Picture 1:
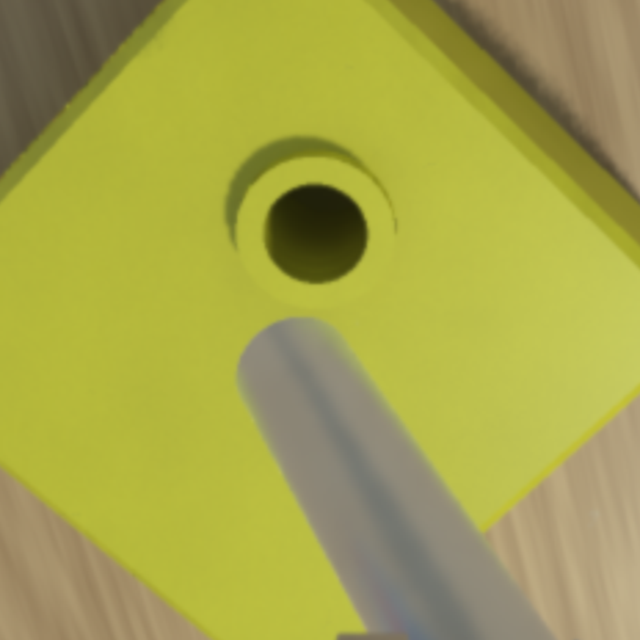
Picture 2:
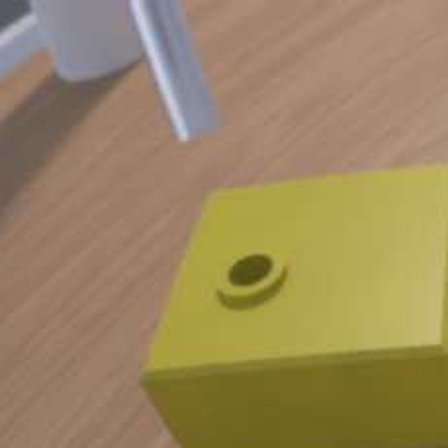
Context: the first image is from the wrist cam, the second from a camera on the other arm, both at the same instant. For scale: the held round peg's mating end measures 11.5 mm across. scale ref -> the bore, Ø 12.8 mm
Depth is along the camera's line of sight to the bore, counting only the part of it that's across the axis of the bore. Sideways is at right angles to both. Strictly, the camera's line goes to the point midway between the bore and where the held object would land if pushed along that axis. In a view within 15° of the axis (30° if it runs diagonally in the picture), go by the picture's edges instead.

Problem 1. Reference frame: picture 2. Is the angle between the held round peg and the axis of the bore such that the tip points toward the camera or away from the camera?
toward
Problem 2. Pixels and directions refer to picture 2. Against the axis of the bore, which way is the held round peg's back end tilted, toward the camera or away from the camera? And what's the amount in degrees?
away, 20°
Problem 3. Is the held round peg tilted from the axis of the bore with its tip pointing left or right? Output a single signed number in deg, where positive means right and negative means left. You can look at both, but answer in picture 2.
1
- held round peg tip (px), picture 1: [294, 370]
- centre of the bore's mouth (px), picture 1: [315, 234]
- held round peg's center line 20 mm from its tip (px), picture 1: [359, 476]
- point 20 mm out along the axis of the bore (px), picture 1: [306, 289]
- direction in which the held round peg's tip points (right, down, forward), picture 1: [-0.33, -0.42, 0.85]
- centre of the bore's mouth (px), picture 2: [250, 270]
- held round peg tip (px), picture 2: [198, 132]
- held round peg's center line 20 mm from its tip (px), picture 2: [170, 53]
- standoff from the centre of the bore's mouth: 44 mm
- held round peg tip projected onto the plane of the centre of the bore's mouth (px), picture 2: [249, 270]
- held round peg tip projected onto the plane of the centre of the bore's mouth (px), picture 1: [316, 233]
